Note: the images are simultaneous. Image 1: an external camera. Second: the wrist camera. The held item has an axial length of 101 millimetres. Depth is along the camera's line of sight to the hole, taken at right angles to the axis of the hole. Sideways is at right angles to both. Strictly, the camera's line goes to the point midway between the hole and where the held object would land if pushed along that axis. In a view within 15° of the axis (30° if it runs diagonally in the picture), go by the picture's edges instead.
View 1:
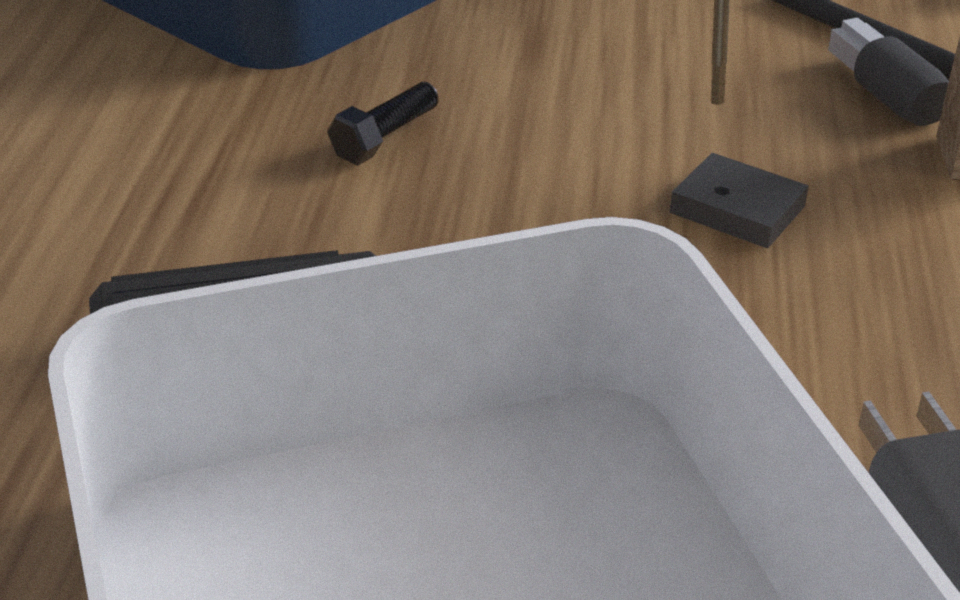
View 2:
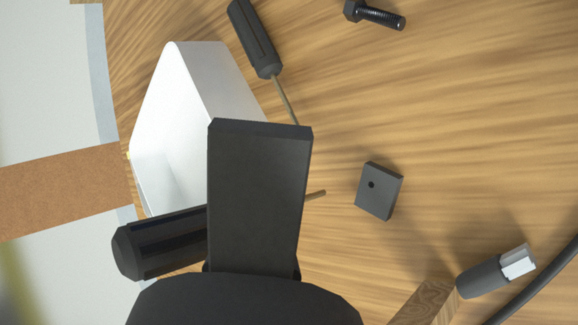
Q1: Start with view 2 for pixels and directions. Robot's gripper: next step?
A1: Swing the held item's back end 3° toward the bottom of the picture and 3° further from the camera, pivoting on its tip. Shift the held item 7.4 mm toward the bottom of the picture and 6.5 mm nearer to the camera. Then slide it straight in.
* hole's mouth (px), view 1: (722,190)
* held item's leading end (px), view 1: (717,102)
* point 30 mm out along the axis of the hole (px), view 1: (737,84)
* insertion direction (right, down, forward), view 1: [-0.02, 0.79, 0.61]
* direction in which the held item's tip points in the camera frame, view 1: [0.05, 0.82, 0.57]
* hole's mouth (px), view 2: (371,184)
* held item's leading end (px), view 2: (323,192)
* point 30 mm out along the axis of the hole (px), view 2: (339,201)
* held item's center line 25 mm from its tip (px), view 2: (289,204)
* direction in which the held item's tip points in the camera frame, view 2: [0.67, -0.13, 0.73]
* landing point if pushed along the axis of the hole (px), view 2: (356,177)
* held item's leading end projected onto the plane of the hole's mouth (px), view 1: (703,209)
